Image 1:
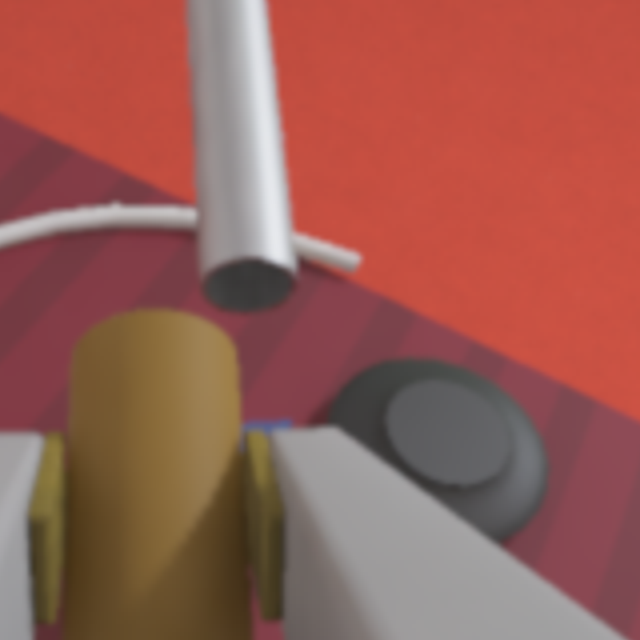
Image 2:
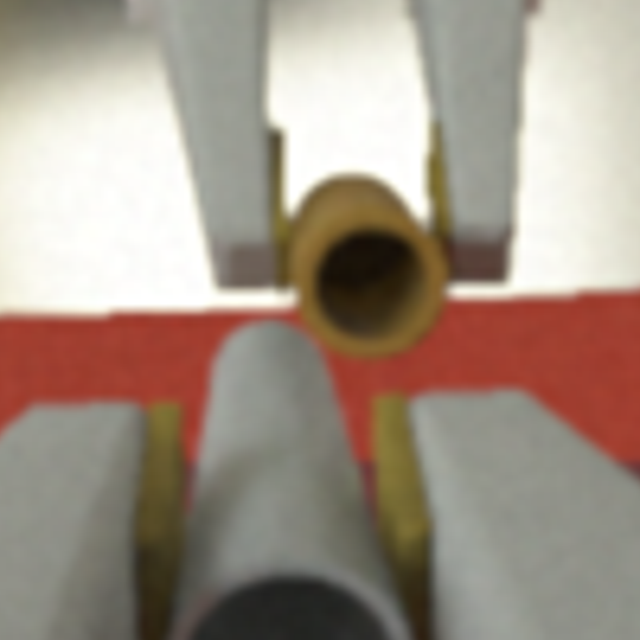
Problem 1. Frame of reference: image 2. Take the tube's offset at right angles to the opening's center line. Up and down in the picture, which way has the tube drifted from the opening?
Down
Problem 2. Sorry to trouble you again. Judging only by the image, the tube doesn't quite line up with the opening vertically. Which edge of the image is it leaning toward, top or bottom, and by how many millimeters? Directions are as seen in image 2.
Bottom, 6 mm
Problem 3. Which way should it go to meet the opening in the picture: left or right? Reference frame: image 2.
Right
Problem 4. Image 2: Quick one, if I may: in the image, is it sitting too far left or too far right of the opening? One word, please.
left
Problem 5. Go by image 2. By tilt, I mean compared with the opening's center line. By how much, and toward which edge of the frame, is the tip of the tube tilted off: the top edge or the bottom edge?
4.2° toward the bottom edge
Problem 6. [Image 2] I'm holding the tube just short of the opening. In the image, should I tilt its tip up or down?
Up
